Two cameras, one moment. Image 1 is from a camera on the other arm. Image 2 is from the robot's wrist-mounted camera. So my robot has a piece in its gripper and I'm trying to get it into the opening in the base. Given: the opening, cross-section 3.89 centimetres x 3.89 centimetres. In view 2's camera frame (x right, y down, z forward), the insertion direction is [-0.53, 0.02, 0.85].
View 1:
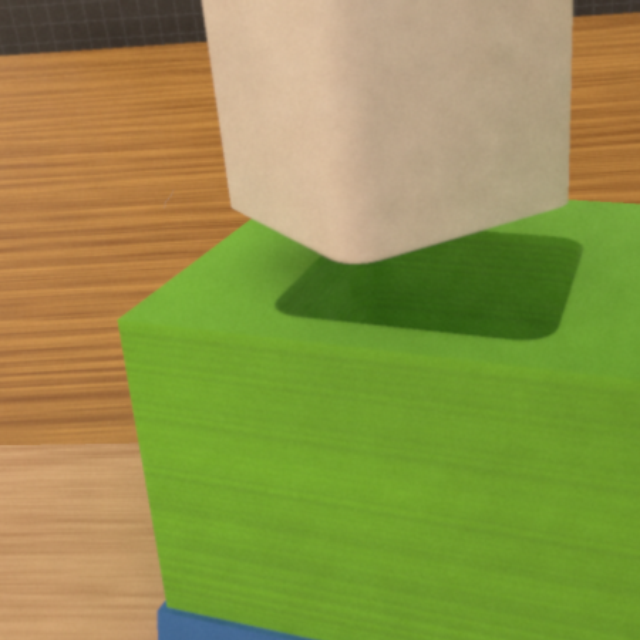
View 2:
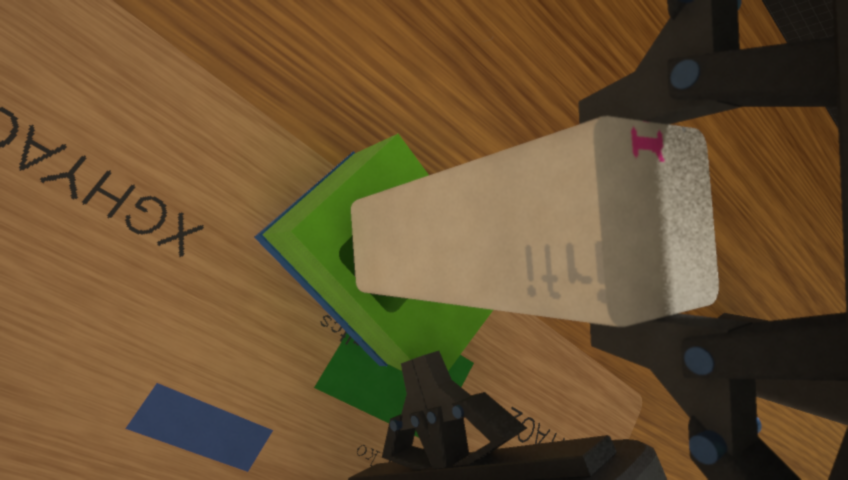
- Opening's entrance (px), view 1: (437, 273)
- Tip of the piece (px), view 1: (393, 202)
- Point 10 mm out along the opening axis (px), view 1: (437, 207)
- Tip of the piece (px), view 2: (395, 243)
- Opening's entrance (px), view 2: (393, 254)
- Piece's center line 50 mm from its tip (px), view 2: (466, 236)
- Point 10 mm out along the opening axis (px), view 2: (404, 255)
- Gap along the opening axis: 10.3 mm
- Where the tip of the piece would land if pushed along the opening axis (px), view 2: (384, 243)
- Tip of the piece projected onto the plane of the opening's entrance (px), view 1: (395, 268)
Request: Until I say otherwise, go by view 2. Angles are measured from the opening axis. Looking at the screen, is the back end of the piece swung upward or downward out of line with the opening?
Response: upward
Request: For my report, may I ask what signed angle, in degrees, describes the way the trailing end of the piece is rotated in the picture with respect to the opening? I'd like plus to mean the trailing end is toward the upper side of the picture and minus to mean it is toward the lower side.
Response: +2°
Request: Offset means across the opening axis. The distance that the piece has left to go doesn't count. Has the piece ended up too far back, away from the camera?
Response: No
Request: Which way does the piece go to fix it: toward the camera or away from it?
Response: Away from the camera, 4.5 mm.
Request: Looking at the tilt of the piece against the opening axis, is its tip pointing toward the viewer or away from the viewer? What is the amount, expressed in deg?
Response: Away, 2 degrees
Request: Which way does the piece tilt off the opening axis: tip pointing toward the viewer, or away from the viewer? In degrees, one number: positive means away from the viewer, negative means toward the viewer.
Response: 2
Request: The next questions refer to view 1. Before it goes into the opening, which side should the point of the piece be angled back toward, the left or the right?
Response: It should be angled back toward the left.
